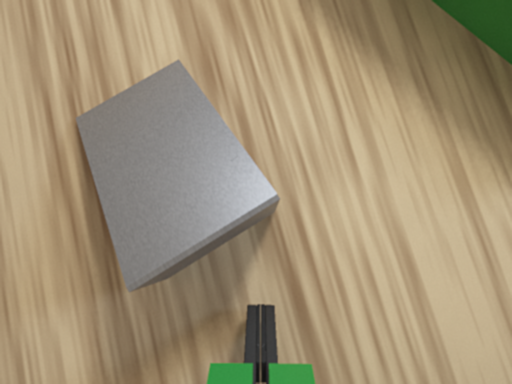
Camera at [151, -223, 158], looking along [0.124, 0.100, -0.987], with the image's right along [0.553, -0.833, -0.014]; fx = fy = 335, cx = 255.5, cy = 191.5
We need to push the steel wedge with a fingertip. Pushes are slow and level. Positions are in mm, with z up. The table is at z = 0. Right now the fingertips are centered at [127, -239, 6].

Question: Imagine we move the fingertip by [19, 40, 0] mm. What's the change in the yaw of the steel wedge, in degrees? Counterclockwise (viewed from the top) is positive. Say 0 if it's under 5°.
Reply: 0

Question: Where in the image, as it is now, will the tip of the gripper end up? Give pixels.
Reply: [209, 226]

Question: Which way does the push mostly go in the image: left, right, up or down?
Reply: up

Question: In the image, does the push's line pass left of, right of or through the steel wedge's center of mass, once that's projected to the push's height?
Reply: Through it

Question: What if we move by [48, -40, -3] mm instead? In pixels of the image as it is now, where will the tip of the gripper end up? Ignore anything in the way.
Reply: [392, 271]

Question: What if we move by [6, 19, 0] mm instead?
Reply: [232, 277]

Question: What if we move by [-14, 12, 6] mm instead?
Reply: [218, 329]

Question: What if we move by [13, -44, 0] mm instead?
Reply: [365, 346]
